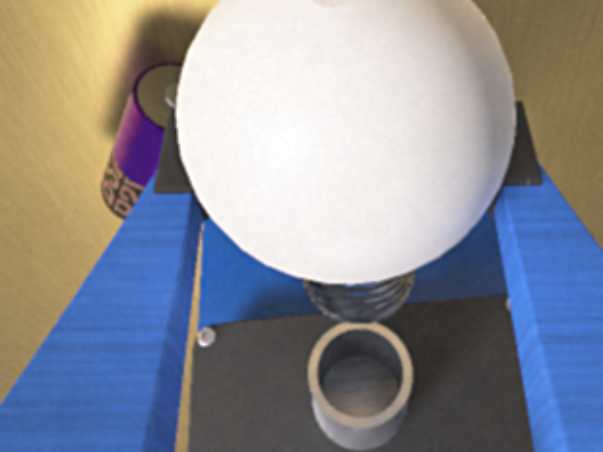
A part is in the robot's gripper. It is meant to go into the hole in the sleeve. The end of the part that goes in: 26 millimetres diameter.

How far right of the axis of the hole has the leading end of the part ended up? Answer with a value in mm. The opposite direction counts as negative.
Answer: -0.5
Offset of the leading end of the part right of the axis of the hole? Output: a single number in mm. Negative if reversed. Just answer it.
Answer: -0.5
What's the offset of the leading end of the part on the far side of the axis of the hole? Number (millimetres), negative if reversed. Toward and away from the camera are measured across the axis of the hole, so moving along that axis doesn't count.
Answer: 0.3
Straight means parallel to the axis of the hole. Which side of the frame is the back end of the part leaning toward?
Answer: Left
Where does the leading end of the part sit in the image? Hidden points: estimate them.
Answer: (358, 271)
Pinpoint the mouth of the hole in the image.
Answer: (360, 371)
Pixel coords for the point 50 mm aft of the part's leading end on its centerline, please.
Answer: (347, 140)
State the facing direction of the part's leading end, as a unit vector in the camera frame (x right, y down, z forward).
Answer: [0.06, 0.64, 0.77]
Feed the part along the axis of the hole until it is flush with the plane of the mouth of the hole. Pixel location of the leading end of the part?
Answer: (358, 370)
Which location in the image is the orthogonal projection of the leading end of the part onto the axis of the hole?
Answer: (360, 272)
